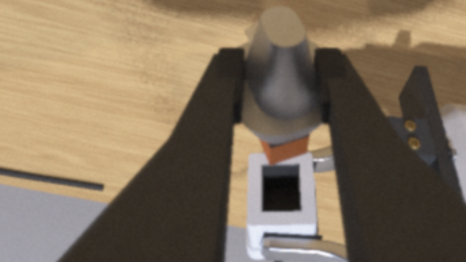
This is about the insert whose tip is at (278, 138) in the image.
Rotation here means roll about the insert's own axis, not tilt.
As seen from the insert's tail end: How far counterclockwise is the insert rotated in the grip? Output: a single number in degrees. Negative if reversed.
20

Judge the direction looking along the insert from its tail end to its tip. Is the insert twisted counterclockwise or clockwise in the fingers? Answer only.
Counterclockwise

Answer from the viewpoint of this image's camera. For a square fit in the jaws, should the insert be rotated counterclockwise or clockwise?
Clockwise
